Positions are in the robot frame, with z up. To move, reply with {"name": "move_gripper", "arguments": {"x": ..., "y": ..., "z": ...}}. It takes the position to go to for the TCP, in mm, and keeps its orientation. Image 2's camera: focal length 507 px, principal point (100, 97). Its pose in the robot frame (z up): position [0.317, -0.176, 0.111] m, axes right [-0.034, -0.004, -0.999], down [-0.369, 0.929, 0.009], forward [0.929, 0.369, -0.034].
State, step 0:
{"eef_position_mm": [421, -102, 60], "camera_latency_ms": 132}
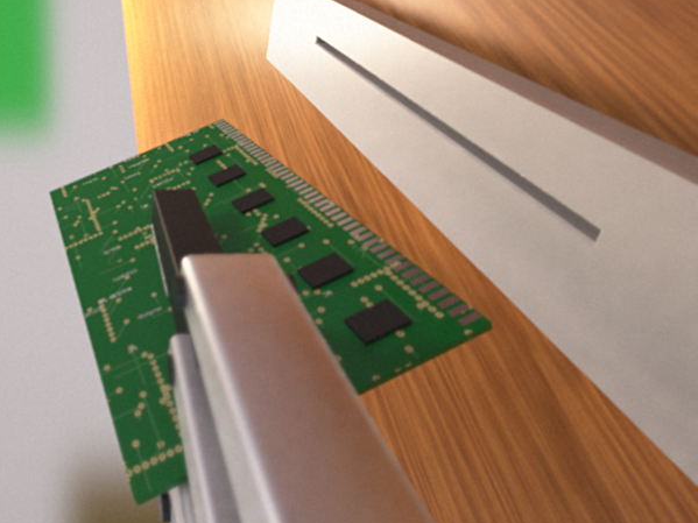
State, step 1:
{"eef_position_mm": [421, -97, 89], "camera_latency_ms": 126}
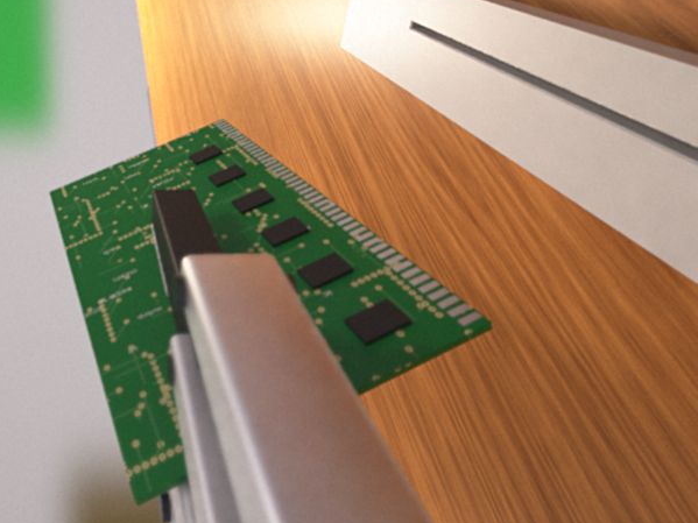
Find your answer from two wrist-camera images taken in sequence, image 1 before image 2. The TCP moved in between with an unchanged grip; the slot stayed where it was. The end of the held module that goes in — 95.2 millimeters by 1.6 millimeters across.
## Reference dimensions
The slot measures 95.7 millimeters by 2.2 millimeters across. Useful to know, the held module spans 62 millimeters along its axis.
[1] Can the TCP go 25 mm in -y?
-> {"name": "move_gripper", "arguments": {"x": 421, "y": -122, "z": 89}}
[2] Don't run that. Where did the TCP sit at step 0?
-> [421, -102, 60]
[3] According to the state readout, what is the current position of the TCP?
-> [421, -97, 89]
